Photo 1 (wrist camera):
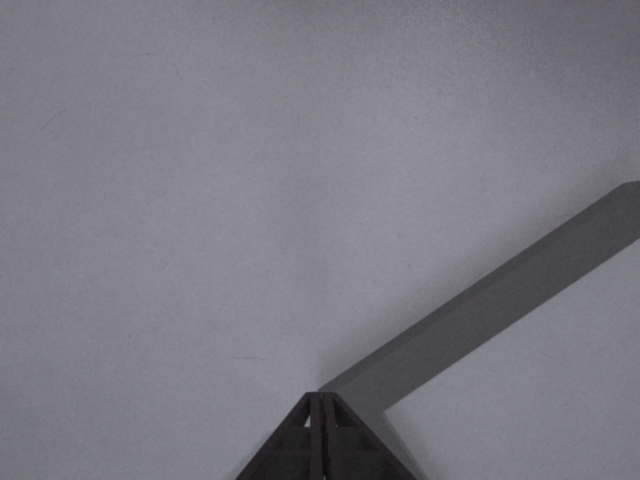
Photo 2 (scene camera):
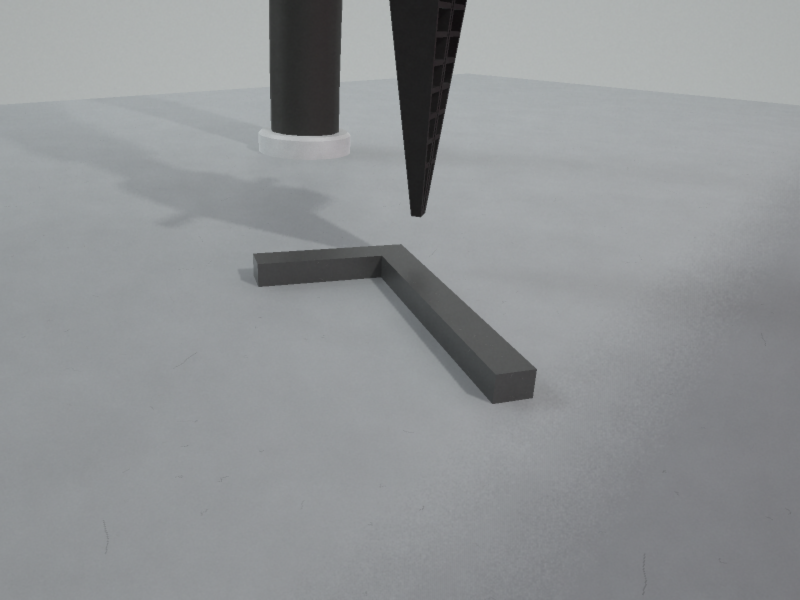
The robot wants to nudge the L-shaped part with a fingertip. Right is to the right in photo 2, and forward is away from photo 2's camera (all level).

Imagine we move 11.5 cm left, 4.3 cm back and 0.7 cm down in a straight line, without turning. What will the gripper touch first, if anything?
Nothing
